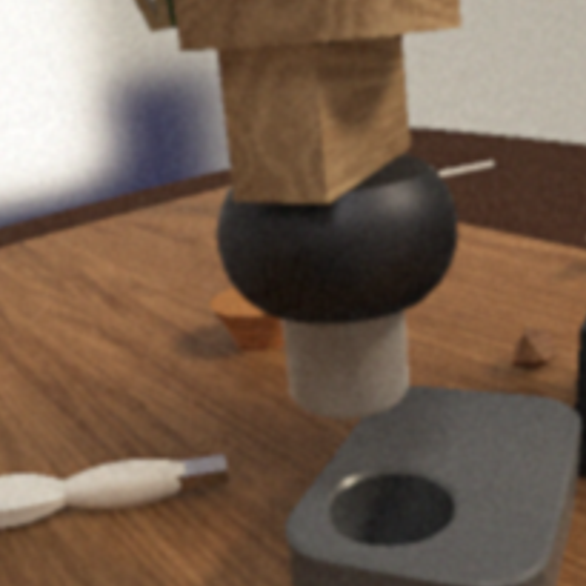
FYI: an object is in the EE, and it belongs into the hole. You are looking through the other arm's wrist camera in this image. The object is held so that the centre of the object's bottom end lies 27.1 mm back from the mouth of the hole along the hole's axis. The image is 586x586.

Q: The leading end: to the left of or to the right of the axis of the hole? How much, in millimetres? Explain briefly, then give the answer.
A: Leading end at (349, 389), hole at (391, 504)
Gap along the axis ≈ 27.1 mm
Pushed straight in, it lands at (357, 504)
Its miss has a component of 33.6 px left
Scale that way ≈ 4.85 px/mm
Offset = 33.6 / 4.85 = 6.9 mm
So: left, 6.9 mm
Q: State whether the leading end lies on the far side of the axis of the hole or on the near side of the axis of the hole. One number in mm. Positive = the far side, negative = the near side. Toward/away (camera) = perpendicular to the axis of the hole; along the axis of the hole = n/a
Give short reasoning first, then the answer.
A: Leading end at (349, 389), hole at (391, 504)
Gap along the axis ≈ 27.1 mm
Pushed straight in, it lands at (357, 504)
Its miss has a component of 1.9 px to the far side
Scale that way ≈ 2.82 px/mm
Offset = 1.9 / 2.82 = 0.7 mm
So: 0.7
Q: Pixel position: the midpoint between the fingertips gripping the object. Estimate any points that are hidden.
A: (321, 2)
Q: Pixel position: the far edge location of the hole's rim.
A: (388, 470)
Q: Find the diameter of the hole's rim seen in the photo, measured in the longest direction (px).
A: 125 px
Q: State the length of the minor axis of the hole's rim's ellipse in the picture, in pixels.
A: 73 px
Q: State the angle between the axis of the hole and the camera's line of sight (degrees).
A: 54°
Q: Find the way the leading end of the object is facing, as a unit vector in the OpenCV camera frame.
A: [0.10, 0.94, 0.33]
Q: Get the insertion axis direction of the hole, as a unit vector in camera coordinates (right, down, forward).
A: [0.11, 0.94, 0.32]
